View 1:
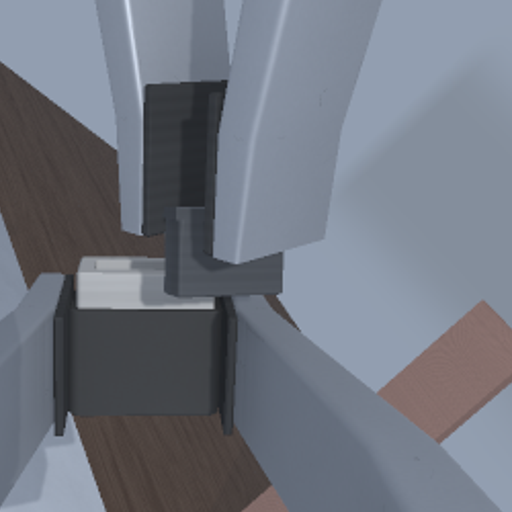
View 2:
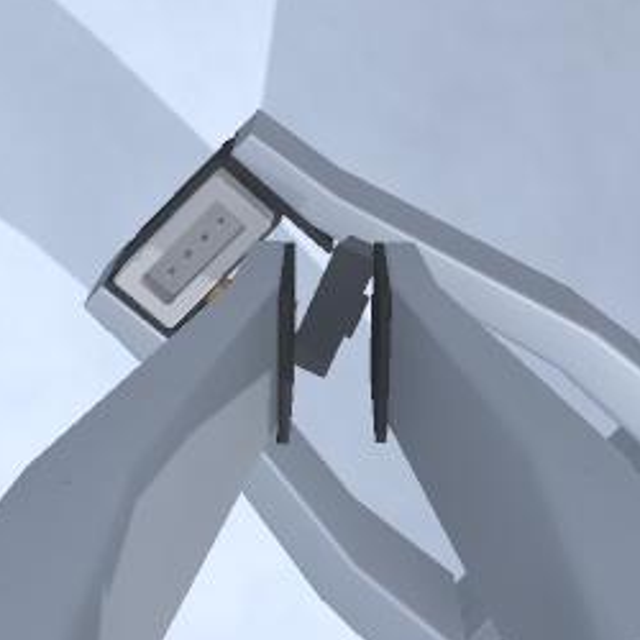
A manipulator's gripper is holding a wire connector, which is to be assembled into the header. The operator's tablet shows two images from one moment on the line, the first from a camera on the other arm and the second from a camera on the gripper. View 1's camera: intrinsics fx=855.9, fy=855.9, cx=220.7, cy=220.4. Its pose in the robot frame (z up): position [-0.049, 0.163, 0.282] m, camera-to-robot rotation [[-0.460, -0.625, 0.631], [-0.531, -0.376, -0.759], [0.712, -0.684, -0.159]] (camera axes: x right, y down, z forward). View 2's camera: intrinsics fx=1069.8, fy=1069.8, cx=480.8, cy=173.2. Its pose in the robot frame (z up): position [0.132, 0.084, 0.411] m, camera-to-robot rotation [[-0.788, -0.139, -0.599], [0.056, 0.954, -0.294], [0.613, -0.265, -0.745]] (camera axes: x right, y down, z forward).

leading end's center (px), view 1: (223, 293)
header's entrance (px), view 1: (146, 265)
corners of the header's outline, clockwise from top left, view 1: (96, 260), (196, 261), (198, 270), (94, 269)
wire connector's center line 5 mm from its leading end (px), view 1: (224, 264)
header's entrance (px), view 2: (192, 253)
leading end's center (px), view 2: (343, 291)
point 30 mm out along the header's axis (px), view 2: (159, 313)
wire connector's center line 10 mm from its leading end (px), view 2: (335, 304)
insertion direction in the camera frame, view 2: [-0.10, -0.22, 0.97]
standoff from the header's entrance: 1 mm
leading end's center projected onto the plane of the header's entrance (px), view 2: (343, 289)
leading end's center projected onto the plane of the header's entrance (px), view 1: (223, 300)

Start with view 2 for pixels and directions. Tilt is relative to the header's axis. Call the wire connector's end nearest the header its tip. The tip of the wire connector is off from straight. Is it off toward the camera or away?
away

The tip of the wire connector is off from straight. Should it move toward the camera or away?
toward

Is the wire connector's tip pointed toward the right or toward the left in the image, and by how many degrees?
Toward the right, 8°

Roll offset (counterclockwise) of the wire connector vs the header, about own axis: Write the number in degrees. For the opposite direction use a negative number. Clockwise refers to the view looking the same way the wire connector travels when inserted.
20

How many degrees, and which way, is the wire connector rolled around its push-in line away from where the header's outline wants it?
20° counterclockwise.

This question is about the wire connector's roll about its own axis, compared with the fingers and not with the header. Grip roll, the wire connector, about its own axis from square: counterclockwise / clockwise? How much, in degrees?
clockwise, 23°

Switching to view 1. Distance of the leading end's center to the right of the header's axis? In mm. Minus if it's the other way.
14

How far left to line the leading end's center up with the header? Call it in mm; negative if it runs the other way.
14

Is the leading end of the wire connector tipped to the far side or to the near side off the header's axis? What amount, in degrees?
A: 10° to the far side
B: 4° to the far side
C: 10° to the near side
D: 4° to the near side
C

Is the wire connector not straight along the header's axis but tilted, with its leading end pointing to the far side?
no
